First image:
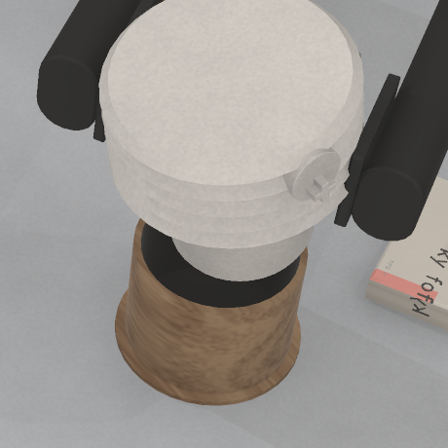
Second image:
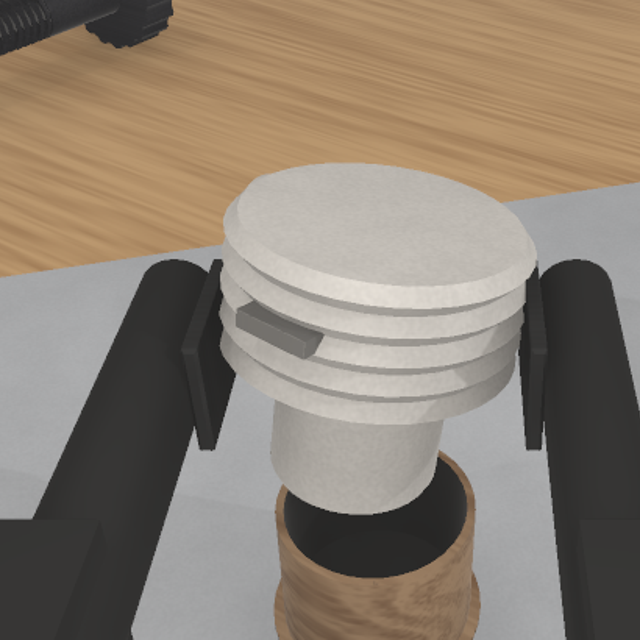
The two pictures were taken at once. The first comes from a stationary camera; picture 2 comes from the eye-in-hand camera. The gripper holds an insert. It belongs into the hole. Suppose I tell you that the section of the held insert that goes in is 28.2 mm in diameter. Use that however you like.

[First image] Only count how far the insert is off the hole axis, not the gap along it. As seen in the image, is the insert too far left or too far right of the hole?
Too far right

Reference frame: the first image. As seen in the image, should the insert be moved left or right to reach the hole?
Left

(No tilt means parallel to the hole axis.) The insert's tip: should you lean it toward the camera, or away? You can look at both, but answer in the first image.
toward

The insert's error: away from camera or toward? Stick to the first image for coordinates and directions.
Toward the camera.

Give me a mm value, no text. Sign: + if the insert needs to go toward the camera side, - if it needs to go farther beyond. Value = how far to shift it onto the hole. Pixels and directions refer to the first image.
-1.9

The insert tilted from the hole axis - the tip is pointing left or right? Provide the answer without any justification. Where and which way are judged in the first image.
right

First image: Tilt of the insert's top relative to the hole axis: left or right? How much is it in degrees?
left, 8°

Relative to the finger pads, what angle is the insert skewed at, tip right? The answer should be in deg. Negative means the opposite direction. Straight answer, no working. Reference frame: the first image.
9
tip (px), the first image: (242, 225)
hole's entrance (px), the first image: (220, 246)
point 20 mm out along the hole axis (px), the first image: (231, 178)
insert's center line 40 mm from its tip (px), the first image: (231, 94)
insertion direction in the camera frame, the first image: [-0.02, 0.65, 0.76]
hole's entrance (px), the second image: (376, 503)
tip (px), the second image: (353, 462)
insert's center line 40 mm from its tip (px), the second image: (380, 253)
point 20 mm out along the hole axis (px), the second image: (374, 419)
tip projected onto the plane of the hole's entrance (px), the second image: (354, 499)
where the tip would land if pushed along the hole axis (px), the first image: (237, 255)

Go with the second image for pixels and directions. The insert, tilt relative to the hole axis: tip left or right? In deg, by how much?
left, 7°

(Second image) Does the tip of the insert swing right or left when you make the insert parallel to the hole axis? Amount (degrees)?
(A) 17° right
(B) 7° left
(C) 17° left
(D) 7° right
D

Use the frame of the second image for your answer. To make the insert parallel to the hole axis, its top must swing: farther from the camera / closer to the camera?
closer

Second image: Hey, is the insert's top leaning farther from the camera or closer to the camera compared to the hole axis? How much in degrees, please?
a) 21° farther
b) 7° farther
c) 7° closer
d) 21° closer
b
